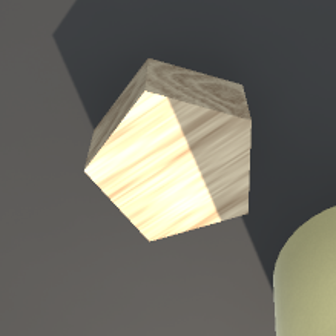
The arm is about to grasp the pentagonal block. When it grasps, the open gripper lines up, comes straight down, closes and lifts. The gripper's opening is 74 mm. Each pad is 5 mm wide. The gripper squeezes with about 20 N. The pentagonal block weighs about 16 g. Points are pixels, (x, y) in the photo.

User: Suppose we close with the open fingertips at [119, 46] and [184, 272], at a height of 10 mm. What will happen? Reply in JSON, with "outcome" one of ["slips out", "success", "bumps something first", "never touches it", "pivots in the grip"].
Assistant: {"outcome": "success"}
